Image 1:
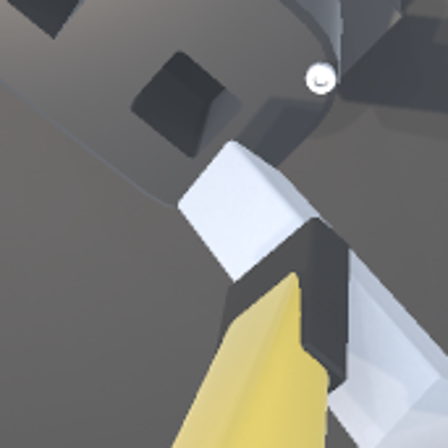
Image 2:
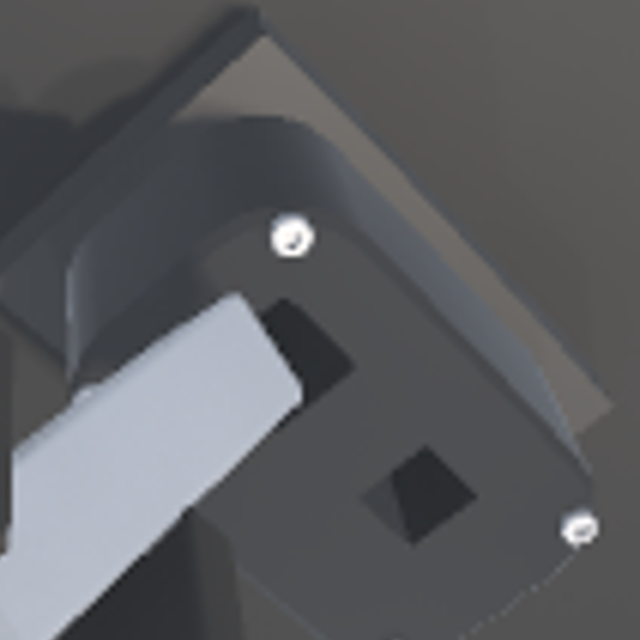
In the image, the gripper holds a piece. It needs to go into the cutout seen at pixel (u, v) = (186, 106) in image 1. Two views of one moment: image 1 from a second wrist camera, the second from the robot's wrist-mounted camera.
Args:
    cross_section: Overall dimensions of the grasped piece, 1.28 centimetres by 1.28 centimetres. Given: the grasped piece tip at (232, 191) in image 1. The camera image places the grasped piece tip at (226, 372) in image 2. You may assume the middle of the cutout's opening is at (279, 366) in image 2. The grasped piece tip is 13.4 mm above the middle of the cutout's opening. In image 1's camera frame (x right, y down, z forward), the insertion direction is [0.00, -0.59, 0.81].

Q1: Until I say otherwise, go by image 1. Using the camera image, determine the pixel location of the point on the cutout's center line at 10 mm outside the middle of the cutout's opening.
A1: (176, 134)

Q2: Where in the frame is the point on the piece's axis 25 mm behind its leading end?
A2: (313, 288)

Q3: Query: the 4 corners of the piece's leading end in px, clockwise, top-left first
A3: (231, 138), (287, 176), (233, 240), (175, 206)

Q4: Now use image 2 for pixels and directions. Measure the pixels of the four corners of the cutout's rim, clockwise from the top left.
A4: (198, 367), (284, 294), (359, 366), (273, 434)

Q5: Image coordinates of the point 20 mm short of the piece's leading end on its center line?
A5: (137, 447)

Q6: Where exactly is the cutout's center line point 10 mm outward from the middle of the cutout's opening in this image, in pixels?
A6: (291, 416)

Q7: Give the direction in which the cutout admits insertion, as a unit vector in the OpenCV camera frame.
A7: [0.00, -0.59, 0.81]

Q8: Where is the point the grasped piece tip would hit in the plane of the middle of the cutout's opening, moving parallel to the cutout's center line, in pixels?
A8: (213, 307)

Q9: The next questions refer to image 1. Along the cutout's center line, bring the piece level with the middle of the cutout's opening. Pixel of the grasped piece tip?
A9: (241, 151)

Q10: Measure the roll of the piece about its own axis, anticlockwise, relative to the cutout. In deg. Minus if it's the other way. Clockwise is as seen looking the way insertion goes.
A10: -2.8

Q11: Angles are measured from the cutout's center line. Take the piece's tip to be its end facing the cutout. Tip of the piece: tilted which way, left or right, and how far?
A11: 31.1° to the left

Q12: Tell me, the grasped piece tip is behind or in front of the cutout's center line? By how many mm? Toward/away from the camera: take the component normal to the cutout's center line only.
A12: Behind, 5 mm

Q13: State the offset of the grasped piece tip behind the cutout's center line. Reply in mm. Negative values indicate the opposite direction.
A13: 5

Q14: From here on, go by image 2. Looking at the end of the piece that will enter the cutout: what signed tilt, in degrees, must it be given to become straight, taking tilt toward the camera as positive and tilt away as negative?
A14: 16.1°

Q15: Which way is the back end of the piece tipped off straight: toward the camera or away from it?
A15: The back end is tipped toward the camera.

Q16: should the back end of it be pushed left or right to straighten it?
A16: right
